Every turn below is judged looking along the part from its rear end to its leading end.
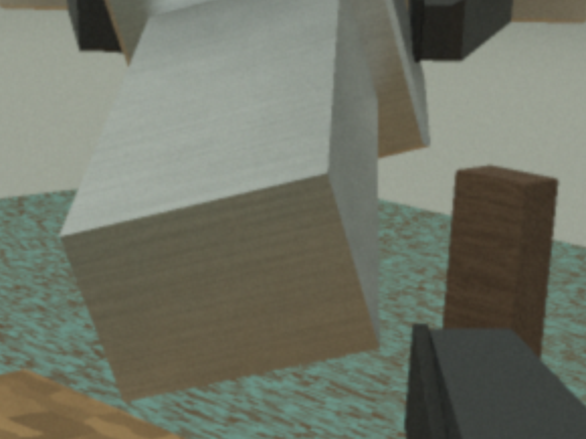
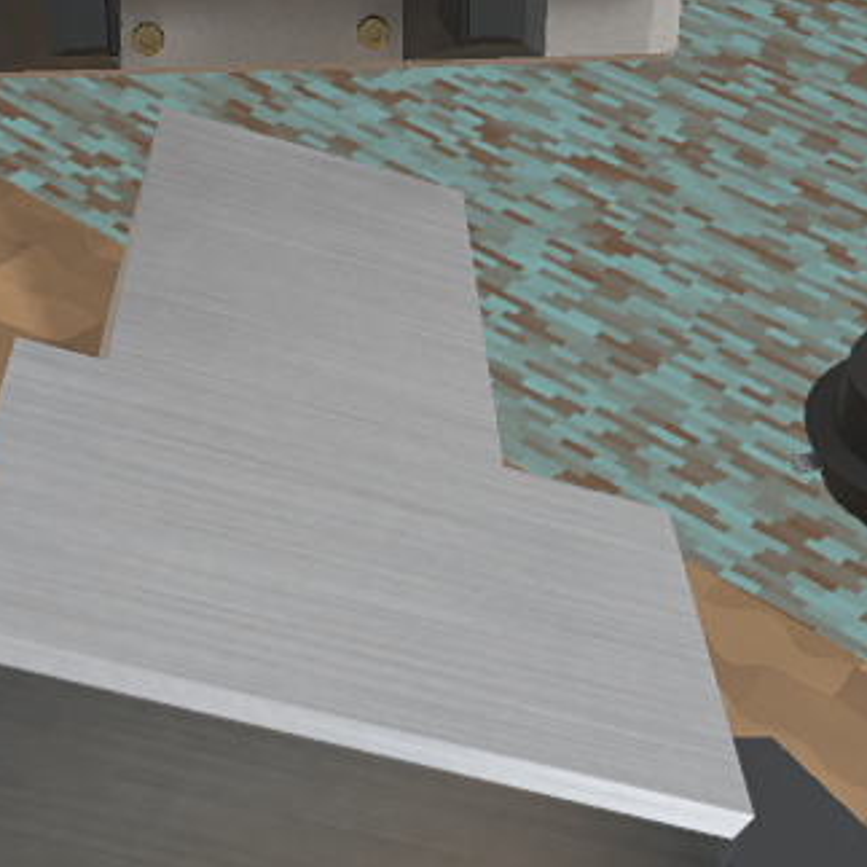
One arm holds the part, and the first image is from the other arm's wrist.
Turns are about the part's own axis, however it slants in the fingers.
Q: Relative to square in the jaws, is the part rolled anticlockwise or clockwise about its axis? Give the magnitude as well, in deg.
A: Clockwise, 17 deg
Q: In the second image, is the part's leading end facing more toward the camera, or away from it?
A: Away
